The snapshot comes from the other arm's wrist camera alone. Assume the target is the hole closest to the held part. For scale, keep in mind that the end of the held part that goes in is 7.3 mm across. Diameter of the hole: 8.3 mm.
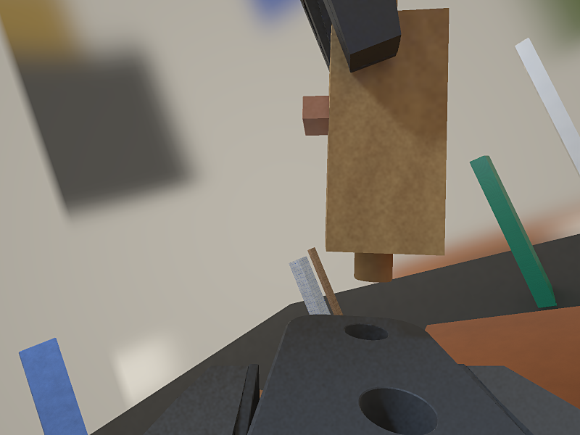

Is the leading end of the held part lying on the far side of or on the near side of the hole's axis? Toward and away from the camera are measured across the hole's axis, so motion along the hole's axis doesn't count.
Far side
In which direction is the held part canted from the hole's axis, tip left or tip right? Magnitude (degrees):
0°
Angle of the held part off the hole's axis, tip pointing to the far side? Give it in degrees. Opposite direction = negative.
-1
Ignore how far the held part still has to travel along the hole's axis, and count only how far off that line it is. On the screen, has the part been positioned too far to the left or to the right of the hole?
It has been positioned too far to the right.
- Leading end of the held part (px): [372, 279]
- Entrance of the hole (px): [366, 331]
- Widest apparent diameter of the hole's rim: 44 px
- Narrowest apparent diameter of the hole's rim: 15 px
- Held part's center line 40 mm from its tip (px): [377, 78]
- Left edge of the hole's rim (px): [344, 328]
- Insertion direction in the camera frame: [-0.02, 1.00, 0.01]
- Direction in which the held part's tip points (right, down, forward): [-0.03, 1.00, -0.02]
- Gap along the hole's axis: 10.0 mm
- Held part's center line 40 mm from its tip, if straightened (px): [377, 76]
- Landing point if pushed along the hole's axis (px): [371, 329]
